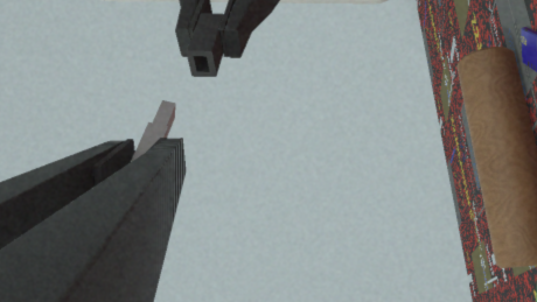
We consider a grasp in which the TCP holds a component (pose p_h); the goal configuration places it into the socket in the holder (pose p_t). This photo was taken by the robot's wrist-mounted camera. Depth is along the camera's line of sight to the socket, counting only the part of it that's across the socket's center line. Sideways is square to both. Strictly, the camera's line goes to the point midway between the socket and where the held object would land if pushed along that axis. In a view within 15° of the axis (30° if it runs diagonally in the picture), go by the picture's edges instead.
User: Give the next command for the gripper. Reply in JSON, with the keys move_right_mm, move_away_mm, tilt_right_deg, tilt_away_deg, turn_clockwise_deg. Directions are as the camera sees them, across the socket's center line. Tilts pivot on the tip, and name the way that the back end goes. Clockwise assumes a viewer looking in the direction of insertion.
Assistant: {"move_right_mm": 5.3, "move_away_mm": 0.8, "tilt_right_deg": 2, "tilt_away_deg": 2, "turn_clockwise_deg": -14}
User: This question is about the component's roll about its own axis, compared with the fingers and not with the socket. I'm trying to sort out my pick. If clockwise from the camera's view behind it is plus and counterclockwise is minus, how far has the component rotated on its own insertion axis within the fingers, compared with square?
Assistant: 14°
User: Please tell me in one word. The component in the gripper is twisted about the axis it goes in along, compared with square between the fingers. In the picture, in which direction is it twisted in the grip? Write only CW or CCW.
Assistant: CW
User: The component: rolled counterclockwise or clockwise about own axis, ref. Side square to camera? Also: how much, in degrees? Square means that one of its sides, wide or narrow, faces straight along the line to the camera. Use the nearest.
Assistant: 14° counterclockwise
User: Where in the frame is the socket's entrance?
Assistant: (201, 64)
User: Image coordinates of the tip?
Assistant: (168, 108)
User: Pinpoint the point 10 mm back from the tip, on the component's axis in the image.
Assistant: (160, 129)
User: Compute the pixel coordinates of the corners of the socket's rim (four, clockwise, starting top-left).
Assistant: (193, 56), (206, 56), (209, 72), (196, 71)
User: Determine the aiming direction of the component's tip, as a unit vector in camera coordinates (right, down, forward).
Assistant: [0.10, -0.68, 0.72]
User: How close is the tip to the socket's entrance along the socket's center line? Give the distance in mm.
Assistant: 28 mm
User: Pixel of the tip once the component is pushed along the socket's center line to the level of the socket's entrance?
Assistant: (188, 57)
